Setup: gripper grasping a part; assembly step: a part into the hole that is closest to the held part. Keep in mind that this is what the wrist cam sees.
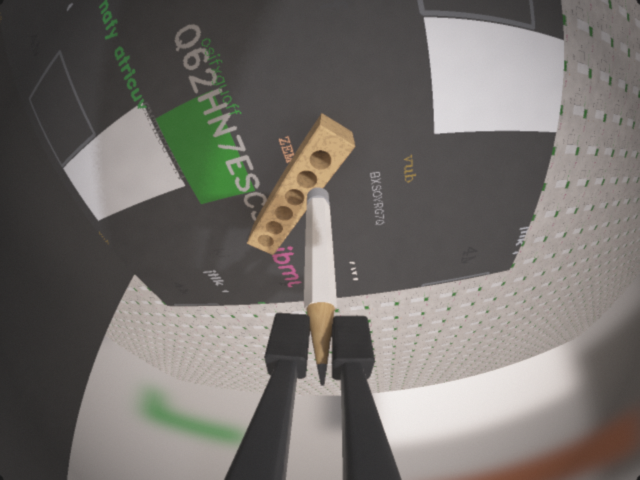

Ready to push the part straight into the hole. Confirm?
No. Swing the part's rear end 3.5 degrees left, pivoting on its leading end. Then guide it straight in.
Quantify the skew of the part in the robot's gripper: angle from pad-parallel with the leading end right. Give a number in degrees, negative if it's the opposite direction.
-3.3
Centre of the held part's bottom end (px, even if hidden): (317, 195)
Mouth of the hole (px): (320, 160)
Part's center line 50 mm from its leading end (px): (319, 281)
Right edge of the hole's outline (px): (331, 161)
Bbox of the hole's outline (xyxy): [309, 150, 331, 169]
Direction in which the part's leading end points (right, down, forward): [-0.02, -0.72, 0.69]
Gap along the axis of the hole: 40 mm
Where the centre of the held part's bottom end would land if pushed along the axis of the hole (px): (320, 160)
